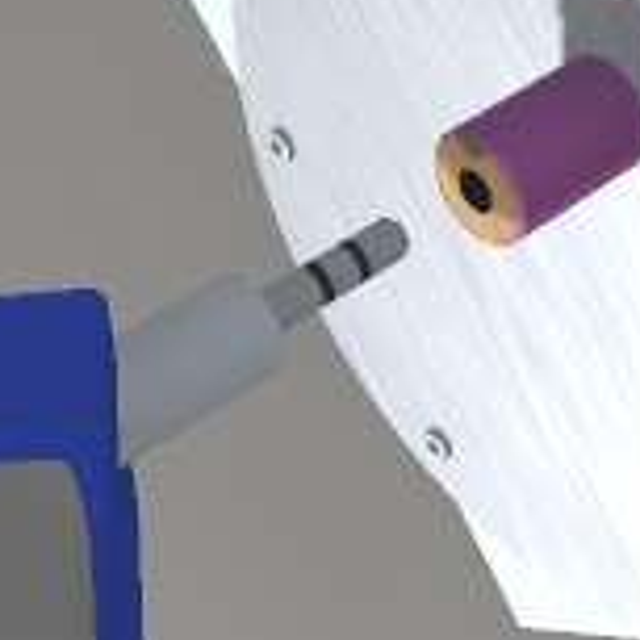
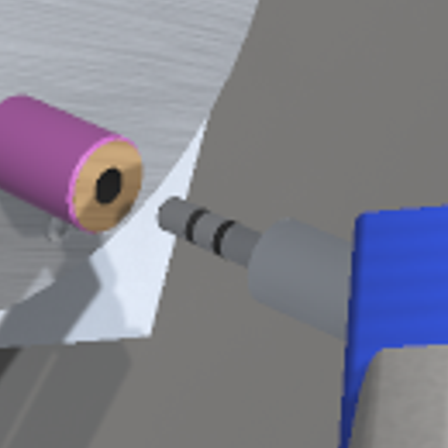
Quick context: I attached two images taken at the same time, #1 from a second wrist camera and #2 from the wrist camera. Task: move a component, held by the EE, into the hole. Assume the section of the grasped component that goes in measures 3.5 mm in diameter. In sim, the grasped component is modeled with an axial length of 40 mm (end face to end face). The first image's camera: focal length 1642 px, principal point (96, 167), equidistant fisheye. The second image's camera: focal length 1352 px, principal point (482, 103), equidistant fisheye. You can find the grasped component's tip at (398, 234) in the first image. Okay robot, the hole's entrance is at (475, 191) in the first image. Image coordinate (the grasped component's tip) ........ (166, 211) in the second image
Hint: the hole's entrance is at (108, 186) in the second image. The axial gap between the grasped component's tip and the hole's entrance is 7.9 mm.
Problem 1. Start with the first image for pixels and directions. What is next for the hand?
It's lined up and straight, so guide it straight in.
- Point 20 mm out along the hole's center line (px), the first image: (274, 311)
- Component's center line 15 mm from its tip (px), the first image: (241, 328)
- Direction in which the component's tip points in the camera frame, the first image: [0.83, -0.44, 0.35]
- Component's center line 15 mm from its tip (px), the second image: (285, 264)
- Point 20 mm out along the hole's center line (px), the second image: (260, 255)
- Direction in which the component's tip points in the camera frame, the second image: [-0.84, -0.27, 0.47]
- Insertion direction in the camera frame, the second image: [-0.84, -0.28, 0.46]
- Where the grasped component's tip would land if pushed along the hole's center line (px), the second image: (110, 185)
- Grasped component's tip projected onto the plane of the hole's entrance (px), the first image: (473, 189)
